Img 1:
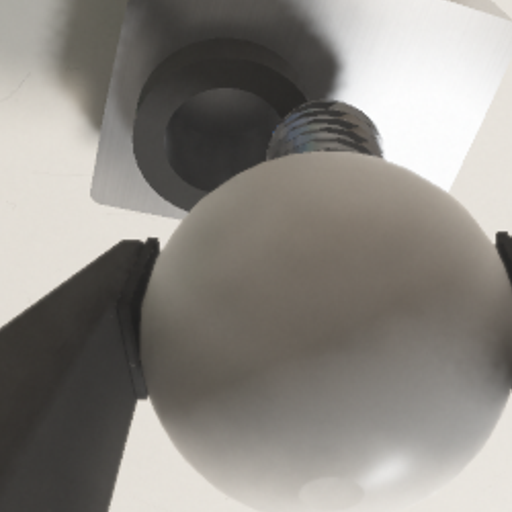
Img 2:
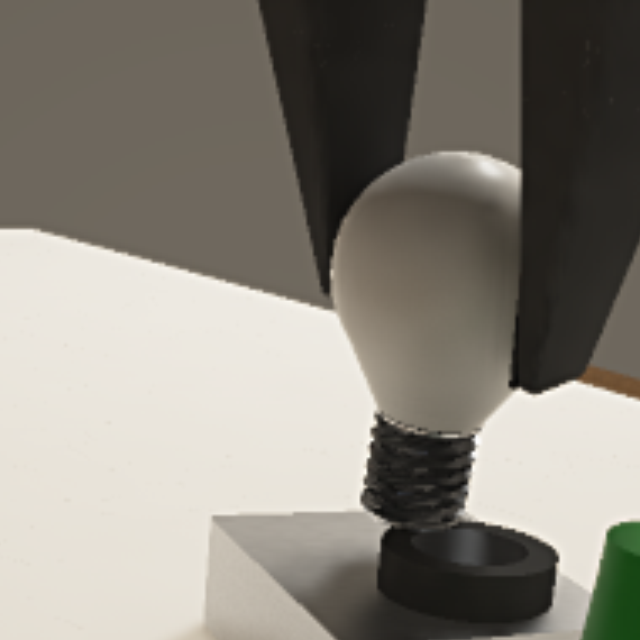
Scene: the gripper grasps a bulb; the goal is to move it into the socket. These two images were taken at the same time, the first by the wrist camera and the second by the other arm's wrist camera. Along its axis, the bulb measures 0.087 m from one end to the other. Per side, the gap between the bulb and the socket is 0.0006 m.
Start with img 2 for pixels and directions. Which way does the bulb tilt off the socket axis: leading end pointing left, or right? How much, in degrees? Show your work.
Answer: Leading end at (411,510)
50 mm back along its center line: (448,313)
If it were straight, that would be at (433,304)
The difference has a component of 16.1 px right
At about 4.34 px/mm, that's 16.1 / 4.34 = 3.7 mm
Its rear end leans asin(3.7 / 50) = 4° that way, so its leading end points left
So: left, 4°
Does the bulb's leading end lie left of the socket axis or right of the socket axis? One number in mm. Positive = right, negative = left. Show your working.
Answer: Leading end at (411,510), socket at (470,546)
Gap along the axis ≈ 2.0 mm
Pushed straight in, it lands at (410,518)
Its miss has a component of 62.7 px left
Scale that way ≈ 4.26 px/mm
Offset = 62.7 / 4.26 = 14.7 mm
So: -14.7
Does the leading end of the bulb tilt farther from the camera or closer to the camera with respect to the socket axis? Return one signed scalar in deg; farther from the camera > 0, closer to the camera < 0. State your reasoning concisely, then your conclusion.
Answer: If it were straight, the bulb would be seen about 74° from end-on
It's seen about 66° from end-on
Its rear end leans 74 - 66 = 8° closer to the camera, so its leading end points farther from the camera
So: 8
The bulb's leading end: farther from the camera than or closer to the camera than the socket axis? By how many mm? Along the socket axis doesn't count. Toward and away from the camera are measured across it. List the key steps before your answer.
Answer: Img 2: leading end at (411,510), socket at (470,546)
Img 1: leading end at (326,149), socket at (225,143)
Let g be the gap along the axis, d the offset away from img 2's camera, and s the offset to the right in img 2
s ≈ -14.7 mm
In img 2 it looks 6.7 mm out along the axis: 0.95 g + 0.3 d + 0.01 s = 6.7
In img 1 it looks 22.2 mm across the axis (right is positive): 0.7 d - 0.71 s = 22.2
Solving: g = 1.9 mm, d = 16.8 mm
So: farther, 16.8 mm
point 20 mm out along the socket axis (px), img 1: (228,195)
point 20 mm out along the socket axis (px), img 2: (480,462)
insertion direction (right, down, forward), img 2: [-0.08, 0.97, 0.24]
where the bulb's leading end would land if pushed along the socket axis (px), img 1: (324,144)
